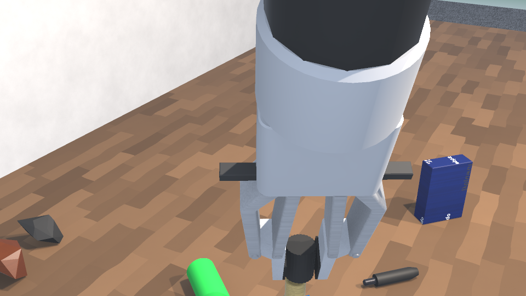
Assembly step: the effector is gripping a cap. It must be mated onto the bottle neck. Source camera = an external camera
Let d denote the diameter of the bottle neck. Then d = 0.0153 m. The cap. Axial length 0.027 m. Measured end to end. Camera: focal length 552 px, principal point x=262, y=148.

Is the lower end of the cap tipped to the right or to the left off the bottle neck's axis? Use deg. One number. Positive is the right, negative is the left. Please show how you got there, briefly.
Lower end at x=298, y=272
20 mm back along its center line: x=300, y=252
If it were straight, that would be at x=299, y=250
The difference has a component of 0.6 px to the right
At about 1.41 px/mm, that's 0.6 / 1.41 = 0.4 mm
Its tail end leans asin(0.4 / 20) = 1° that way, so its lower end points to the left
So: -1
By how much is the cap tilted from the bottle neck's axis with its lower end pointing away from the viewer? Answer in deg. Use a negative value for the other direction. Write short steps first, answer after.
Lower end at x=298, y=272
20 mm back along its center line: x=300, y=252
If it were straight, that would be at x=299, y=250
The difference has a component of 1.7 px toward the viewer
At about 0.87 px/mm, that's 1.7 / 0.87 = 2.0 mm
Its tail end leans asin(2.0 / 20) = 6° that way, so its lower end points away from the viewer
So: 6
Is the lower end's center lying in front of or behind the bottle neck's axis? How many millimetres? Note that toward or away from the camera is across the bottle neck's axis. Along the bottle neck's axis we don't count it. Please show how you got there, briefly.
Lower end at x=298, y=272, bottle neck at x=295, y=279
Gap along the axis ≈ 6.1 mm
Pushed straight on, it lands at x=298, y=279
Its miss has a component of 0.8 px away from the viewer
Scale that way ≈ 0.91 px/mm
Offset = 0.8 / 0.91 = 0.9 mm
So: Behind, 0.9 mm
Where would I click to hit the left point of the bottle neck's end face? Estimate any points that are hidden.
x=285, y=279
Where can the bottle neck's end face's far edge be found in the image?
x=295, y=272
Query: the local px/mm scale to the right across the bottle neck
1.4
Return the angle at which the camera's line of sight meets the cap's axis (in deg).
45°
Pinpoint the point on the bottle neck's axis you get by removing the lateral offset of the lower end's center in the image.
x=295, y=273
